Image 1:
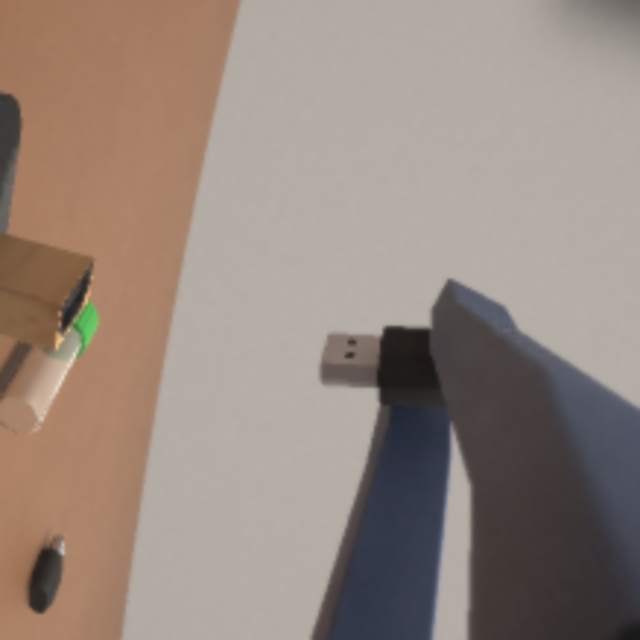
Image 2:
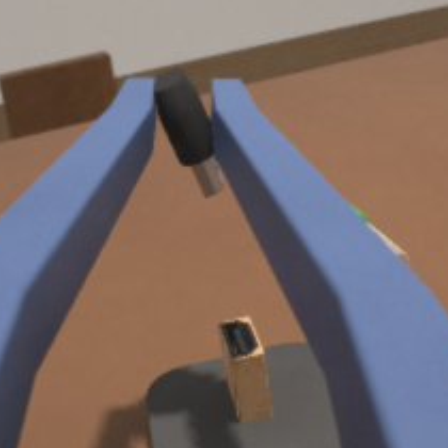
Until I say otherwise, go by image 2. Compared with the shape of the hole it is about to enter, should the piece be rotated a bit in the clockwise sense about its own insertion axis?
No
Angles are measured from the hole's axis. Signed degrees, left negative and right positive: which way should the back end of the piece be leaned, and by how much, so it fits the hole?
+14°
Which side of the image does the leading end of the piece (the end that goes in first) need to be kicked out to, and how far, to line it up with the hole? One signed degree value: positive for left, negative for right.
14°
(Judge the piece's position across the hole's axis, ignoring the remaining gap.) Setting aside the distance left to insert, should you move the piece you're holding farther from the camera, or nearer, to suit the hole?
Nearer
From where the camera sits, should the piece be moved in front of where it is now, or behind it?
in front
